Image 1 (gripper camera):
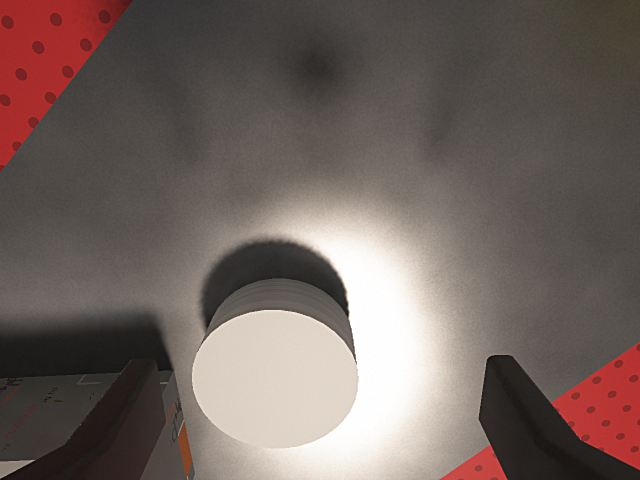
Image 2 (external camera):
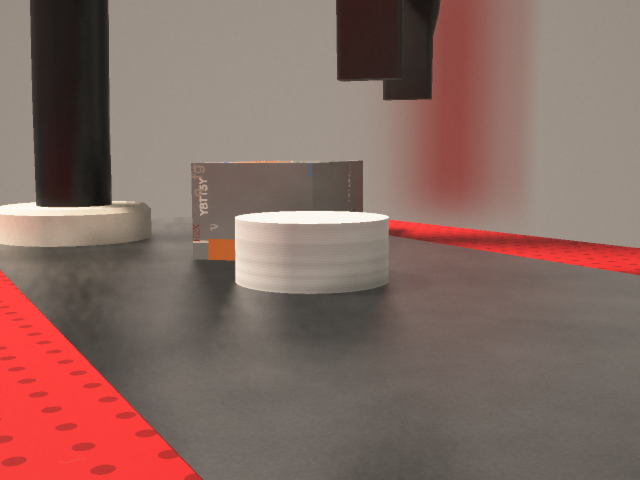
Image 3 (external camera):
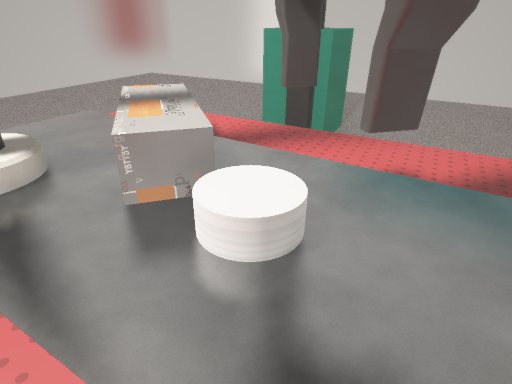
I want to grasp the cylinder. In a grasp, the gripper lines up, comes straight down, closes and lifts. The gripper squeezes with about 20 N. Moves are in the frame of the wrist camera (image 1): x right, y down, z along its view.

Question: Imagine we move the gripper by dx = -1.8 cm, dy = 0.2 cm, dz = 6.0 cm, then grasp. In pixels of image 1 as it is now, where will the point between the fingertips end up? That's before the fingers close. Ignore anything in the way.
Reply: [274, 342]

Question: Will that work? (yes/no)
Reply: yes

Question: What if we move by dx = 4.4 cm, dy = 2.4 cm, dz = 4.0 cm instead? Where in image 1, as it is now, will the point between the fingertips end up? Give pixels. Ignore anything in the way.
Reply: [454, 423]

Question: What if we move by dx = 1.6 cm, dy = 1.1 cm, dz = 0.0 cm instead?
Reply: [388, 437]

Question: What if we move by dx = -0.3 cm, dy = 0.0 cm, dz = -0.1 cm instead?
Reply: [311, 393]
